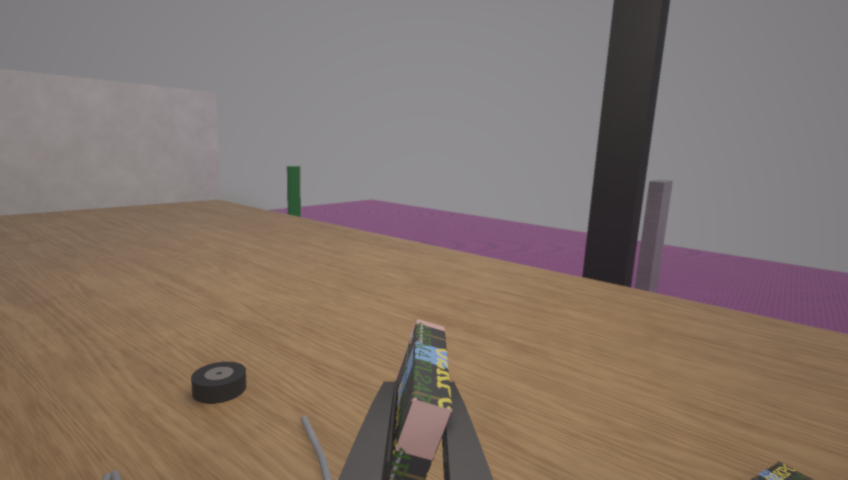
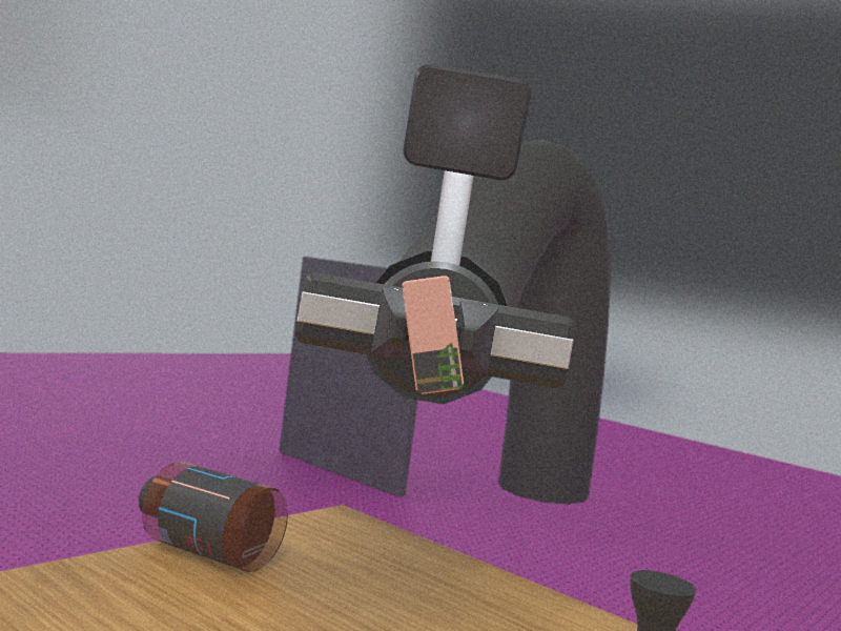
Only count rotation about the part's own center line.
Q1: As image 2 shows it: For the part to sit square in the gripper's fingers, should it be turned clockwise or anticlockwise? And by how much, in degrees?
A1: 18° clockwise
